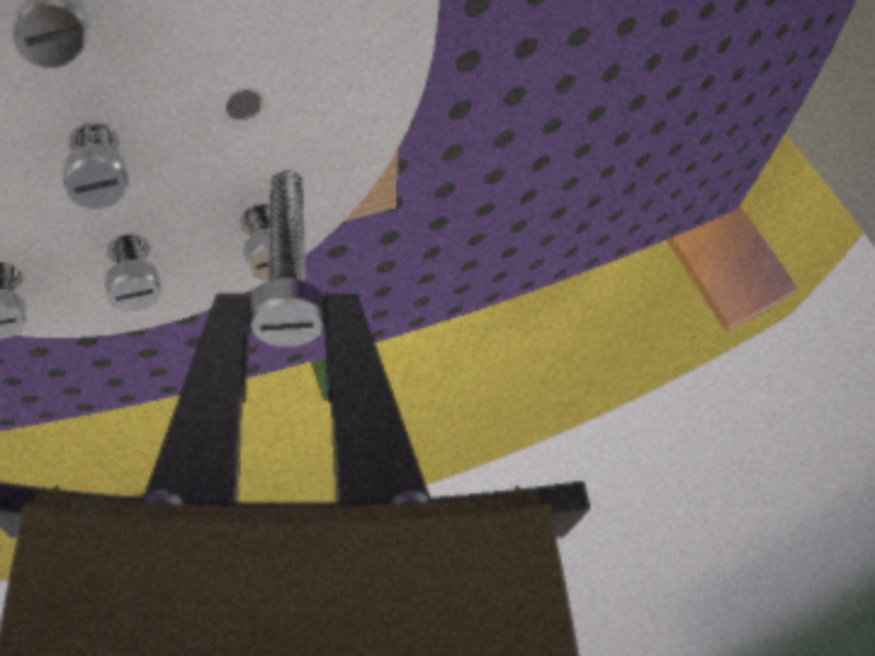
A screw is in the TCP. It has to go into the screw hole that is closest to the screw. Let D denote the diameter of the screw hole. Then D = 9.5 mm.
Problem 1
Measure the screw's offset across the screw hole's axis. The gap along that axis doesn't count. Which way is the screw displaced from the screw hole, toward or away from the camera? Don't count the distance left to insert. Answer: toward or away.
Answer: away

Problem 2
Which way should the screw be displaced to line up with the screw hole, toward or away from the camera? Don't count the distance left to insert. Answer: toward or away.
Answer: toward

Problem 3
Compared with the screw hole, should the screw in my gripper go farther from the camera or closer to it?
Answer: It should go closer to the camera.

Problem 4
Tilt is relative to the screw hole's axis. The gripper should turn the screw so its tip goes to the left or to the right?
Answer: So the tip goes to the left.

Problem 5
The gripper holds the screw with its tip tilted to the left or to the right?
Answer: The tip is tilted to the right.

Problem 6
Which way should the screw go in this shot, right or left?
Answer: It should go left.
